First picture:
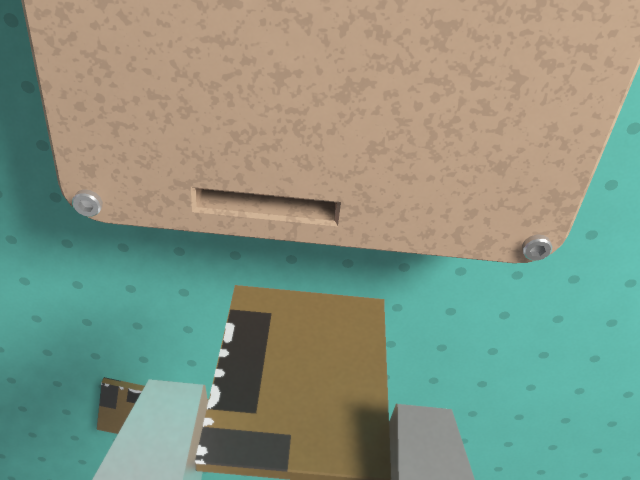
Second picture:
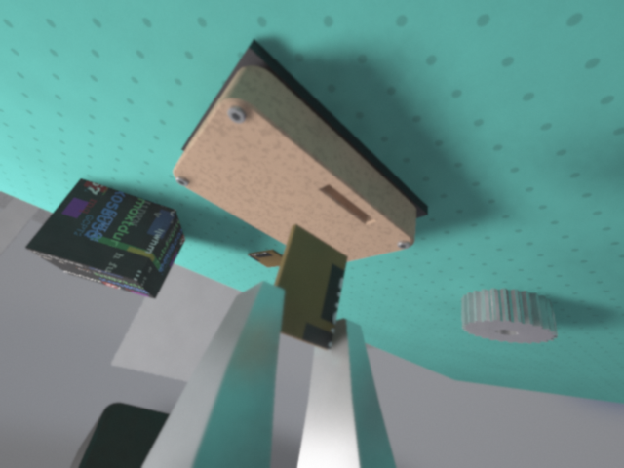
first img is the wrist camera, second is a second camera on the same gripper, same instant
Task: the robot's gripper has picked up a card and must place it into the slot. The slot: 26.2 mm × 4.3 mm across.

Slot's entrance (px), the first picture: x=265, y=207
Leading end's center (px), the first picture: x=309, y=295
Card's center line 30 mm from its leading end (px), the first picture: x=294, y=461
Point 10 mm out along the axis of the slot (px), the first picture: x=258, y=240
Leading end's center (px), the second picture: x=321, y=241
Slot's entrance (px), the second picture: x=348, y=206
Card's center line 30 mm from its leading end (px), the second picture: x=299, y=332
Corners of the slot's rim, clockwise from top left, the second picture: x=321, y=189, x=328, y=185, x=374, y=221, x=365, y=223
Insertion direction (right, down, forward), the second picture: [0.23, -0.85, 0.47]
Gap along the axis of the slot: 21 mm
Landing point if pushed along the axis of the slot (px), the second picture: x=333, y=191
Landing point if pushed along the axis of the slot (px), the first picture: x=316, y=217
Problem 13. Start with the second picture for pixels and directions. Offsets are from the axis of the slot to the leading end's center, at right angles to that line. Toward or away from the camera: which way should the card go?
Away from the camera
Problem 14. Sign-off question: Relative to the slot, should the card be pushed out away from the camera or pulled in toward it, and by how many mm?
Out away from the camera, 7 mm
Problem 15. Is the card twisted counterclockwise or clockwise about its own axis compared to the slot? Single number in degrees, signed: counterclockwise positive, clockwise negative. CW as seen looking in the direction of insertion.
0.2
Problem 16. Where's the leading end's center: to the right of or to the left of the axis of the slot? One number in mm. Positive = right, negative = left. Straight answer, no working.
-7
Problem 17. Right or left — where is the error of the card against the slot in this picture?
Left
